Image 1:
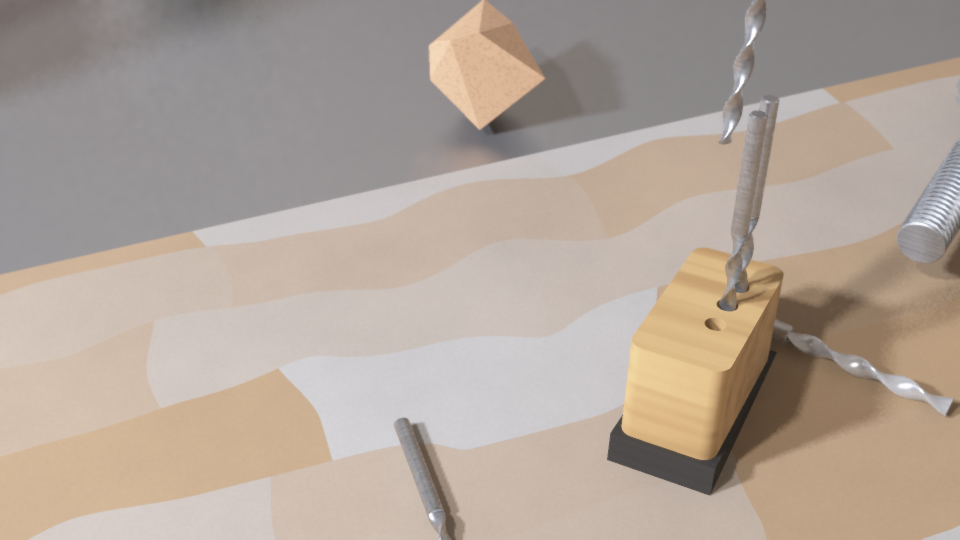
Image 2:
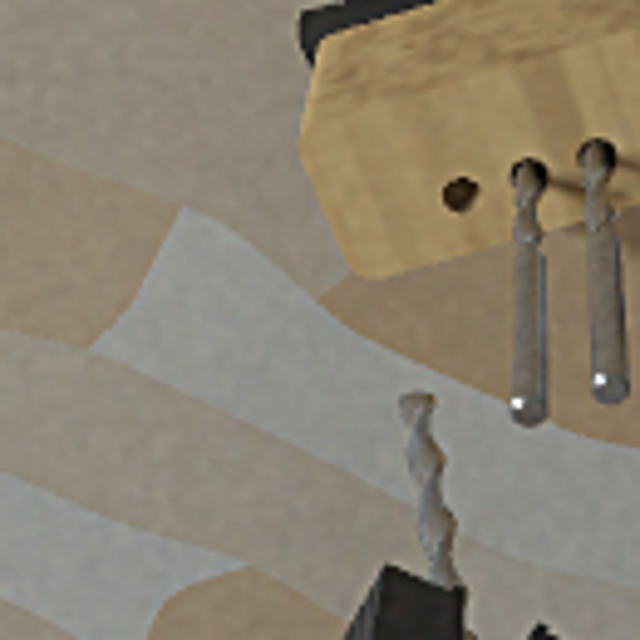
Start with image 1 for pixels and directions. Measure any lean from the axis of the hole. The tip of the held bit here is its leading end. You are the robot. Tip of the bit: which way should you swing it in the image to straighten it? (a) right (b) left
a

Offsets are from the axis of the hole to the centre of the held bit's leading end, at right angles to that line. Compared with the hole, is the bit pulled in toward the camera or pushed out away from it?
Pulled in

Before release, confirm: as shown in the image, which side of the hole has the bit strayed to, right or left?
Left

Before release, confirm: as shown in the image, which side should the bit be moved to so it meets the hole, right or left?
Right

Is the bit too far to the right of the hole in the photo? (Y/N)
N

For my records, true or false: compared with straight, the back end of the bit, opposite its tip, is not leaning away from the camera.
False

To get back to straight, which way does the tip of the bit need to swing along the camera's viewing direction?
Away from the camera
